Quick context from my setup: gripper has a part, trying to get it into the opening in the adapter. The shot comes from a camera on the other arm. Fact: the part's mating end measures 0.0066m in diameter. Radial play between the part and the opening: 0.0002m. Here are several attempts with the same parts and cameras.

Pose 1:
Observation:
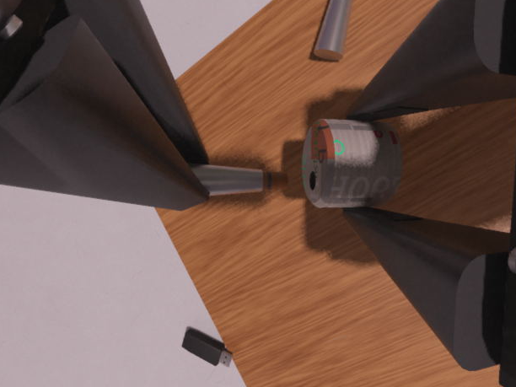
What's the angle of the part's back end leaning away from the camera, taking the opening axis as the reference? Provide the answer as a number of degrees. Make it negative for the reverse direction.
0
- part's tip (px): (286, 180)
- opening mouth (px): (312, 180)

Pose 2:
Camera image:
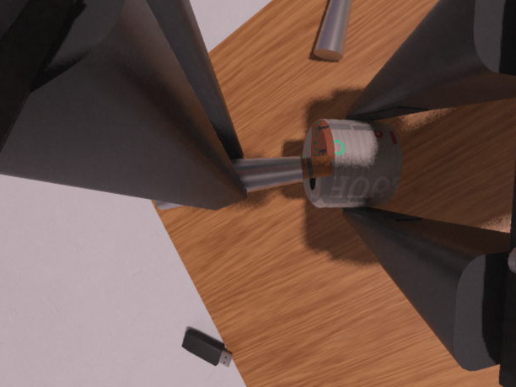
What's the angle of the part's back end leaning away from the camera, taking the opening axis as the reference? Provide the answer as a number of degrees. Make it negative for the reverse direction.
15
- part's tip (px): (330, 165)
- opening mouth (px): (312, 180)

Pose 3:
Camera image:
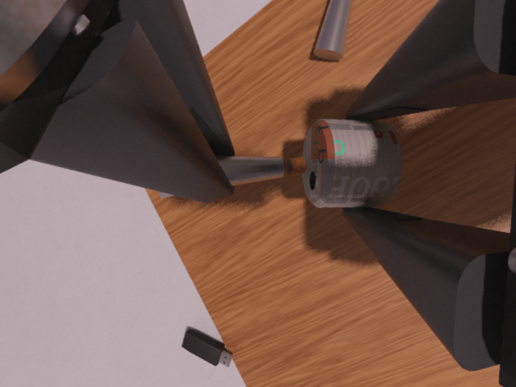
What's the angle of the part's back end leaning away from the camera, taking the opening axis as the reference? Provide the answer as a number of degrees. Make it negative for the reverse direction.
-4
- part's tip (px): (303, 165)
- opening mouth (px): (312, 180)

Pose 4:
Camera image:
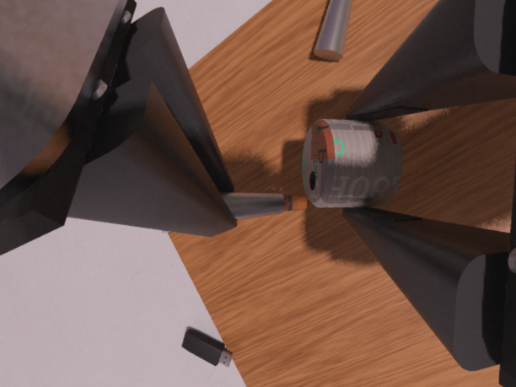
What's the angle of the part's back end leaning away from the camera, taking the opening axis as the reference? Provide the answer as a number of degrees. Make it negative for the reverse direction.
-1
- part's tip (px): (304, 201)
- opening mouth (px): (312, 180)

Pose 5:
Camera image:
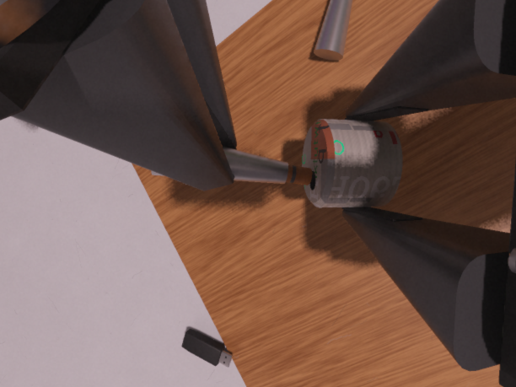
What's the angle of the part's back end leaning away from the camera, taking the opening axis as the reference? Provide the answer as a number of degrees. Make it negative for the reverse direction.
0
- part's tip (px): (309, 176)
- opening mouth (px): (312, 180)

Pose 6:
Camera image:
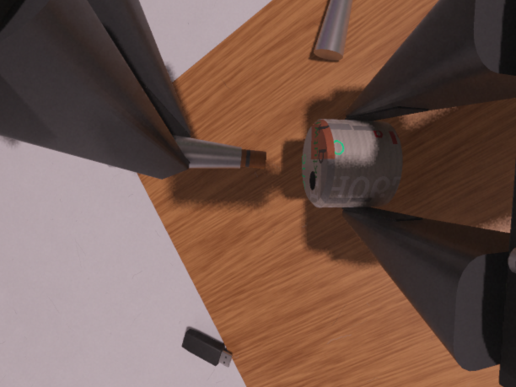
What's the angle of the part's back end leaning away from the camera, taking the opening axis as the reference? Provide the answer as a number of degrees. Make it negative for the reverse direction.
3
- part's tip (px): (265, 159)
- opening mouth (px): (312, 180)
